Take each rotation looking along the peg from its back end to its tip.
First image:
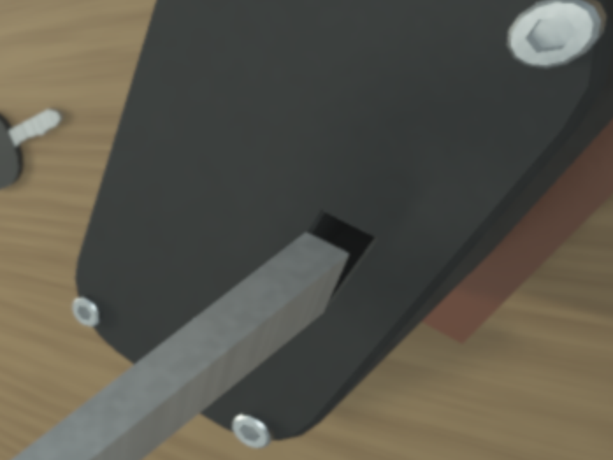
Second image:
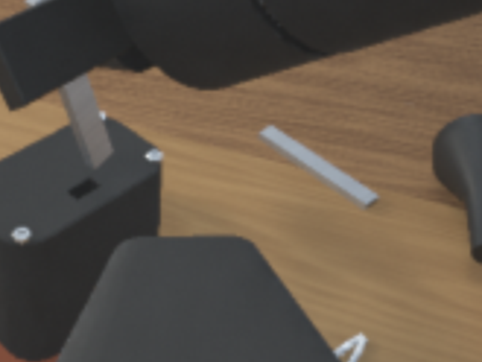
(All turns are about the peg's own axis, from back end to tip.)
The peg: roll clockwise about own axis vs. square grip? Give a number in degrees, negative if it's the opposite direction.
+6
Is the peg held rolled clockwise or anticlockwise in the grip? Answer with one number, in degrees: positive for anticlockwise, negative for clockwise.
-6
